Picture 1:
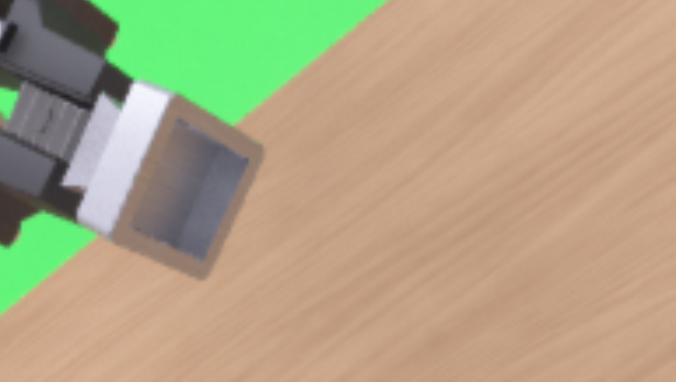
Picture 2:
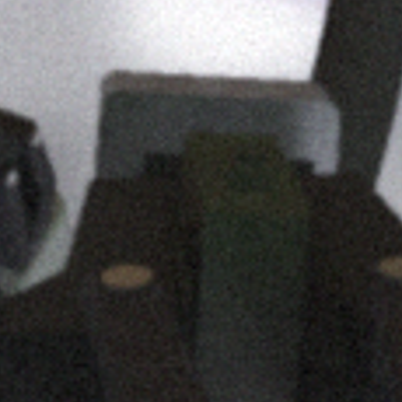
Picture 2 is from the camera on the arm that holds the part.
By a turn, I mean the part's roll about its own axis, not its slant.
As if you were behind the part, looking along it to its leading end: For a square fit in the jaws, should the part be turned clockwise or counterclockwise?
Counterclockwise
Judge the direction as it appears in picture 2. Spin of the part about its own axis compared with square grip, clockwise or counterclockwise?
Clockwise
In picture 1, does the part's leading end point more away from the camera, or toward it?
Toward
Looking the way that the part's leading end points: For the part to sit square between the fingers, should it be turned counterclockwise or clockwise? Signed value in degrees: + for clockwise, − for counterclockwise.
-4
